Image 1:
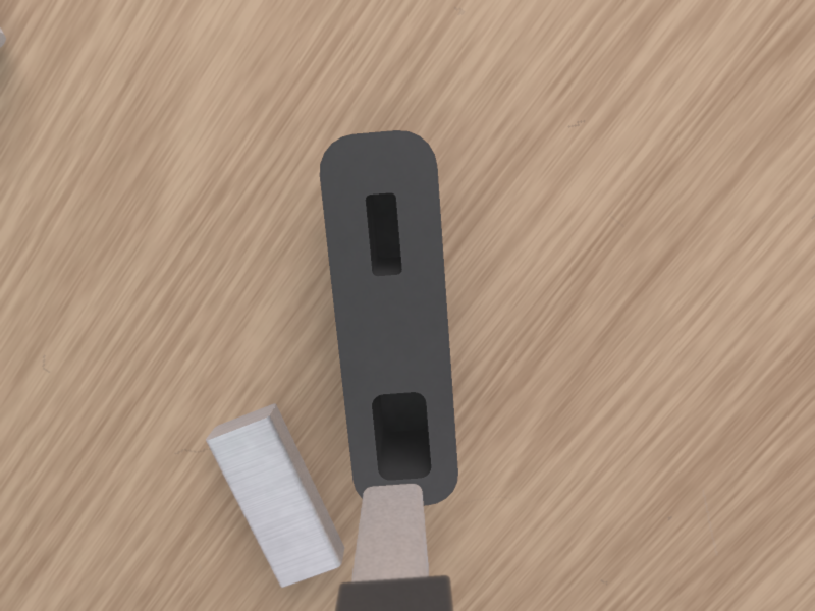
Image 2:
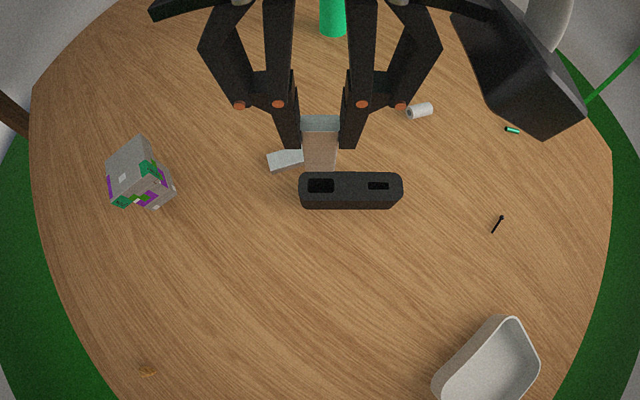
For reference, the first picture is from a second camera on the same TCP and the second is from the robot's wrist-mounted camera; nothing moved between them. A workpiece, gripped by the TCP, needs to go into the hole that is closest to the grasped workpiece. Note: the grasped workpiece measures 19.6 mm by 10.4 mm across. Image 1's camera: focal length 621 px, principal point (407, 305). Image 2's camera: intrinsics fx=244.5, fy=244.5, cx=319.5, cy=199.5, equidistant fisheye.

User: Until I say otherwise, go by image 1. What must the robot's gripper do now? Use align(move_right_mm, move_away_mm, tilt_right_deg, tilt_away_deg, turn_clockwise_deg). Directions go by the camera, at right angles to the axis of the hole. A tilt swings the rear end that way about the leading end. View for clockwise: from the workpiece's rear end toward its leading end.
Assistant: align(0.4, -0.8, 0, 0, 0)
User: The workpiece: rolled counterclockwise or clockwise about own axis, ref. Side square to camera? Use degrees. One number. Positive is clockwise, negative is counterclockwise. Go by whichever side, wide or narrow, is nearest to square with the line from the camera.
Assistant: -6.3
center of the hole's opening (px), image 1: (401, 436)
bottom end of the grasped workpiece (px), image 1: (396, 535)
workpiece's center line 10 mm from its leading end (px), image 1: (395, 571)
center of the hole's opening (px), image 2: (320, 185)
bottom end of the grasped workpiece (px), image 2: (320, 164)
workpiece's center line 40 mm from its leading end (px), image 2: (320, 132)
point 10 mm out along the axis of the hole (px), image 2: (320, 181)
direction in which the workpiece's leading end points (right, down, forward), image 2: [0.00, 0.29, 0.96]
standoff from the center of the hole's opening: 39.1 mm
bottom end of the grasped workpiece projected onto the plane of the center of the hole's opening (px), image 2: (319, 185)
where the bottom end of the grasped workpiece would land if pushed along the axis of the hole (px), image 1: (400, 440)
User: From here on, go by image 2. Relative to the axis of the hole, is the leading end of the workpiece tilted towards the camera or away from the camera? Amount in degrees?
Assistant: away, 0.2 deg
